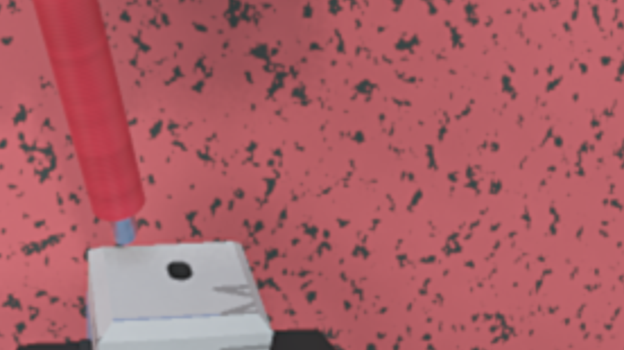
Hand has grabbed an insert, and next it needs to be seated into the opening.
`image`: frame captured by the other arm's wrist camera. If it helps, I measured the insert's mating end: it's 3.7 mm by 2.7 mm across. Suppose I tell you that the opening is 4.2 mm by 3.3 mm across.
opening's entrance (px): (179, 270)
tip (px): (126, 235)
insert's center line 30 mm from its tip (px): (72, 26)
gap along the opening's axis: 4 mm
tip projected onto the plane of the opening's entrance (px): (125, 260)
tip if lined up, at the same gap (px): (182, 245)

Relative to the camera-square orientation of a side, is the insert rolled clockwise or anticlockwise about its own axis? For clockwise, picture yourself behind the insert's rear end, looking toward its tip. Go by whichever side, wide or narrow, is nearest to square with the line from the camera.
clockwise

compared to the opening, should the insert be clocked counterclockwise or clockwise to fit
counterclockwise

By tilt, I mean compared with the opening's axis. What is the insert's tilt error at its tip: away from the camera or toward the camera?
The tip is off by 8° away from the camera.

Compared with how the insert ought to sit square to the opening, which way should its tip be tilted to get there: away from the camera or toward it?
Toward it

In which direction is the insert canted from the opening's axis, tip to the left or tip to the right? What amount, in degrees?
right, 12°

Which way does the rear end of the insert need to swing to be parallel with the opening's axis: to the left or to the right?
right

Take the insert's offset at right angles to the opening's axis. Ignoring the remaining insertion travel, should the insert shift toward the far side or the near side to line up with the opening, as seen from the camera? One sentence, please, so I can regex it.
It should shift toward the near side.

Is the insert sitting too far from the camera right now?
Yes
